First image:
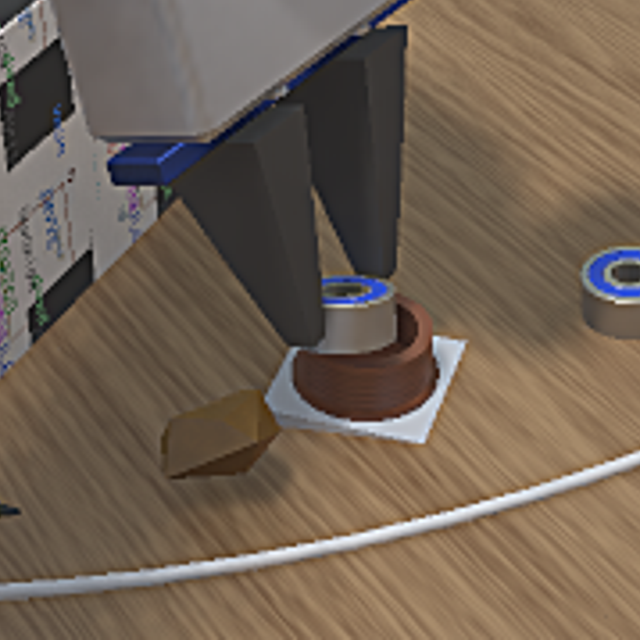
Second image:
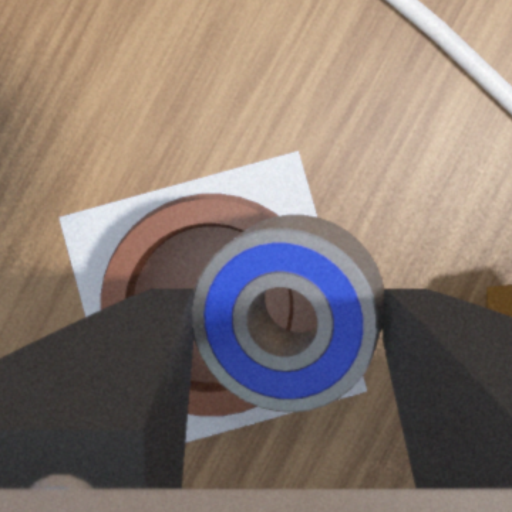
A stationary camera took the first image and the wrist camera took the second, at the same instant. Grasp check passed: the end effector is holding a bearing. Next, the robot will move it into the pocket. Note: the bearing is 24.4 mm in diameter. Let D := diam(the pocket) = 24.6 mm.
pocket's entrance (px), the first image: (367, 327)
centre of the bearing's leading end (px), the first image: (344, 337)
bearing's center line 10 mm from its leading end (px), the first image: (343, 295)
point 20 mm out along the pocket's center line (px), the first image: (370, 257)
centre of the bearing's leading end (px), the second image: (297, 300)
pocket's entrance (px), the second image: (208, 307)
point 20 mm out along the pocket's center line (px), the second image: (202, 313)
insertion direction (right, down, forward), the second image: [0.00, 0.07, 1.00]
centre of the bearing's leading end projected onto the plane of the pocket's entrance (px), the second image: (295, 298)
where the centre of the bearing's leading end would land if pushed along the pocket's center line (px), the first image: (343, 356)
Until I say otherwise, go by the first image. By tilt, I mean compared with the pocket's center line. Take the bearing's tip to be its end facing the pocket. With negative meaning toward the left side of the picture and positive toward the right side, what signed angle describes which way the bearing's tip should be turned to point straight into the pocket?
-4°
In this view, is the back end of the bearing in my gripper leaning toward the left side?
Yes
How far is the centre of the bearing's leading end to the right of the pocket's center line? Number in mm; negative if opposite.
-5
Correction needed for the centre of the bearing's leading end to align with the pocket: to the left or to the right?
right
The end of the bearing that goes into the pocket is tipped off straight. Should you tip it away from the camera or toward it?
away
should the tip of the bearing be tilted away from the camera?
yes
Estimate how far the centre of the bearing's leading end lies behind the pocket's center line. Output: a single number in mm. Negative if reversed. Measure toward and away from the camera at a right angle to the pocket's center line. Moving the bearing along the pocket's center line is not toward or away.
-11
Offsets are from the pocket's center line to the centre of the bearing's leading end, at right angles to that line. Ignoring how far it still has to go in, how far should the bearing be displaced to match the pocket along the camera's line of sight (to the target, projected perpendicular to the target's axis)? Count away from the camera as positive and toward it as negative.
+11 mm
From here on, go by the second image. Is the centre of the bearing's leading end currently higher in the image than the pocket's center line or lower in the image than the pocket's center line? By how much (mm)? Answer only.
higher, 1 mm
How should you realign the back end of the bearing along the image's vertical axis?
Tilt it up
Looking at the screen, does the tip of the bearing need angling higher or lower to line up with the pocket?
Lower
